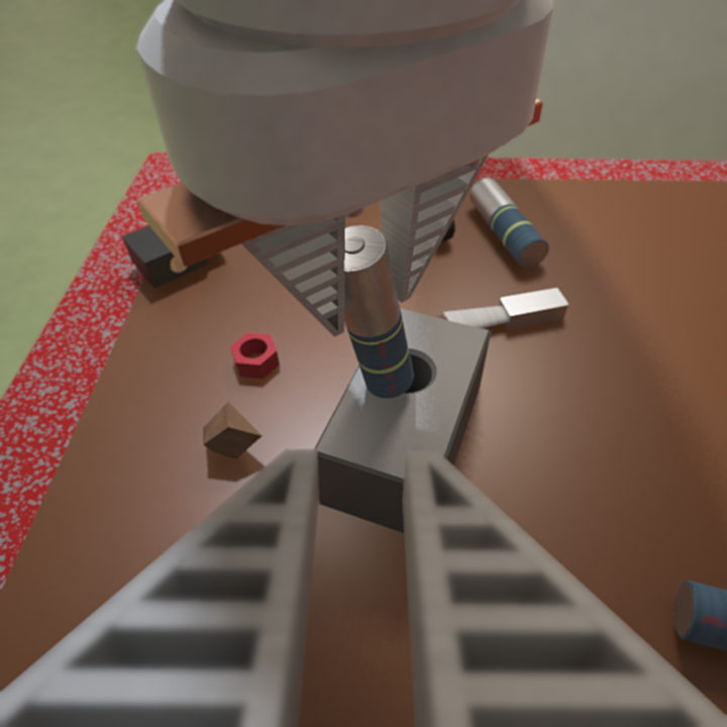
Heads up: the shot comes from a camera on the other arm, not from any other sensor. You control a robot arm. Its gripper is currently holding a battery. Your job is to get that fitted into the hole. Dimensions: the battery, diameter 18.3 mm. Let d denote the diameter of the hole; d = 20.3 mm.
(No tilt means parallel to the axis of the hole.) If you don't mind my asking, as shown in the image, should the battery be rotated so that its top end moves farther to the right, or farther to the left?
Its top end should move 9° farther to the right.
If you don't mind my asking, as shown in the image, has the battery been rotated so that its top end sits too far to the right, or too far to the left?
Its top end sits 9° too far to the left.
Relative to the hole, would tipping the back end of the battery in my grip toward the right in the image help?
Yes
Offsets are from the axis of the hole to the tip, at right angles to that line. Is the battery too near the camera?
Yes
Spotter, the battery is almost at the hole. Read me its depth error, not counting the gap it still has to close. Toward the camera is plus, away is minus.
+8 mm
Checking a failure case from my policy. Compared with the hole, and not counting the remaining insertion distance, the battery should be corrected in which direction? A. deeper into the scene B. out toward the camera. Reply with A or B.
A
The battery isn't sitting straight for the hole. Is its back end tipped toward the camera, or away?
Toward
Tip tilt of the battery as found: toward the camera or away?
As found, the tip is tilted 6° away from the camera.
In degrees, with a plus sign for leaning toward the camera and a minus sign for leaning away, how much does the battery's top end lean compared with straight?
+6°
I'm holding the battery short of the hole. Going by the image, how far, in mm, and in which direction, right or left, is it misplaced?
6 mm, left
